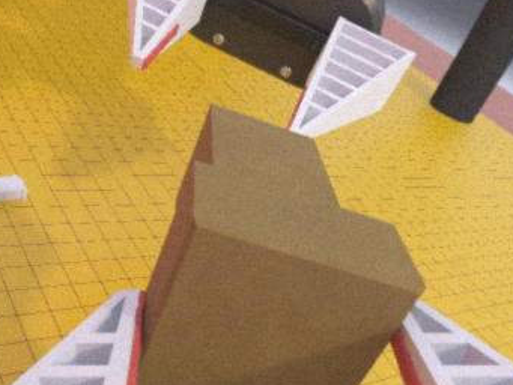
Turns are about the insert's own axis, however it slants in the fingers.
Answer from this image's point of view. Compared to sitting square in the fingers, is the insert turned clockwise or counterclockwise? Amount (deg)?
20° clockwise

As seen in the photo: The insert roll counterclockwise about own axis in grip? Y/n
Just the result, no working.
no

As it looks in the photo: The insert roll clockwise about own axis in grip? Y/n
yes

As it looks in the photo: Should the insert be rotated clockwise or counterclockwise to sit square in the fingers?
counterclockwise

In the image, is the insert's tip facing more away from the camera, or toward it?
away
